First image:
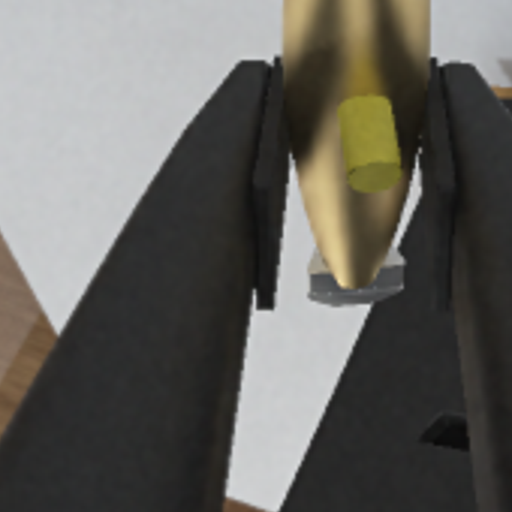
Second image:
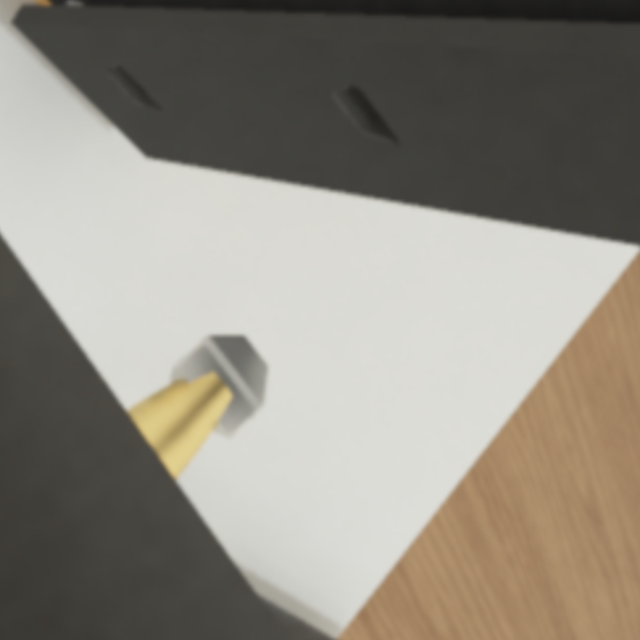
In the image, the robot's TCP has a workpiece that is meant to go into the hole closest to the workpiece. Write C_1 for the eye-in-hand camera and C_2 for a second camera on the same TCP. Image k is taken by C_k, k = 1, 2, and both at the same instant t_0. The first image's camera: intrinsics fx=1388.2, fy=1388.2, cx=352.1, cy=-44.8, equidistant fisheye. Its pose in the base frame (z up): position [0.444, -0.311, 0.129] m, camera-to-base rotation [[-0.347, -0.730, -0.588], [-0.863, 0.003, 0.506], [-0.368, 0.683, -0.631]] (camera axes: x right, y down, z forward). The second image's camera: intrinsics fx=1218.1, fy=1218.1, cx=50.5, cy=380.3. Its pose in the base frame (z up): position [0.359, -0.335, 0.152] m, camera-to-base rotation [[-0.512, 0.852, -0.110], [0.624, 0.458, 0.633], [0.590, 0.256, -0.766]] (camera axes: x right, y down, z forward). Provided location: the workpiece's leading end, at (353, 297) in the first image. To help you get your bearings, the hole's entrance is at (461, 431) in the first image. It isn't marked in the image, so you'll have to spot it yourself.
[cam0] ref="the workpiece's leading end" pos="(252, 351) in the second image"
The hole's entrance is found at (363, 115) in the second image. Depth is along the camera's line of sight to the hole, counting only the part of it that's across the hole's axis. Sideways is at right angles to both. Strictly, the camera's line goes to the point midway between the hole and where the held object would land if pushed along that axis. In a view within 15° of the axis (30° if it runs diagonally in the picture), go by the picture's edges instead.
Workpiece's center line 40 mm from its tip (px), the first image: (355, 65)
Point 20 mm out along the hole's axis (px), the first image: (410, 346)
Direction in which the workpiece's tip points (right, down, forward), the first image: [-0.01, 0.70, 0.72]
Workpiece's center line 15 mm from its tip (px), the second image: (159, 435)
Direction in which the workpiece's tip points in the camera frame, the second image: [0.72, -0.62, 0.32]
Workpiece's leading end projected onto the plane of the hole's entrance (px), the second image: (378, 135)
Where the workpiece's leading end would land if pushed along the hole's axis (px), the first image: (434, 427)

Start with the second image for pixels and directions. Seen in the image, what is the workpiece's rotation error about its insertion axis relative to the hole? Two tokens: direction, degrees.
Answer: anticlockwise 29

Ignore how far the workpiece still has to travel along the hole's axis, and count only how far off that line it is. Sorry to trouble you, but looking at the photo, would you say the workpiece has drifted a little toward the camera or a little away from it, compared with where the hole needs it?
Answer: away

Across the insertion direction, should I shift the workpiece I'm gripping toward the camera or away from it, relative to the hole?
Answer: I should shift it toward the camera.

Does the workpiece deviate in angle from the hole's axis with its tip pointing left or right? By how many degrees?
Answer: Right, 16°

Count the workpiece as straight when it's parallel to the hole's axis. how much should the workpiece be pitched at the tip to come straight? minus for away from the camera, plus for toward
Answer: +15°

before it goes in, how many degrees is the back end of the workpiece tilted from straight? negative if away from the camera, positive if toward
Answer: +15°

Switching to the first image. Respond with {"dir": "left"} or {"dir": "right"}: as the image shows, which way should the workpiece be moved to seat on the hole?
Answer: {"dir": "right"}
